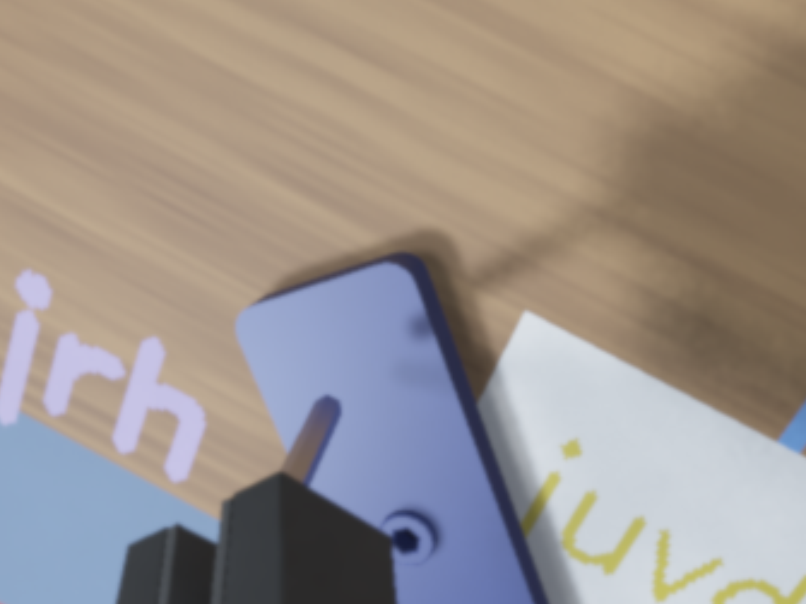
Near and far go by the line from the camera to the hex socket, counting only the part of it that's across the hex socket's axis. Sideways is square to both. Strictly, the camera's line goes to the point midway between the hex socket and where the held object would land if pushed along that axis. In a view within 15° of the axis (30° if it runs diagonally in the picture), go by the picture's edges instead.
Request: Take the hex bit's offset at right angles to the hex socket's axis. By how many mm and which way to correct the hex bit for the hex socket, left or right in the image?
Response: 21.6 mm right
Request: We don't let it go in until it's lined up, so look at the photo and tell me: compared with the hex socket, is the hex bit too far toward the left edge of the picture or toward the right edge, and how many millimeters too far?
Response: Toward the left edge, 21.6 mm
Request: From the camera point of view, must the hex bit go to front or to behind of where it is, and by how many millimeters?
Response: To behind, 19.2 mm
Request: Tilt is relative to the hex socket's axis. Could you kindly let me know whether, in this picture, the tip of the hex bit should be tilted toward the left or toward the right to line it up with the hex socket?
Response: The tip should be tilted toward the right.
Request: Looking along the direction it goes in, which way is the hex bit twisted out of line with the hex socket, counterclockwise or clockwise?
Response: It's twisted 12° counterclockwise out of line.
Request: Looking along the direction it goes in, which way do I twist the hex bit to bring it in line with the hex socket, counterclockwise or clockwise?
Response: Twist it 12° clockwise.
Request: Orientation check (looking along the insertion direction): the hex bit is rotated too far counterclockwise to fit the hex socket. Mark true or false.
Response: True
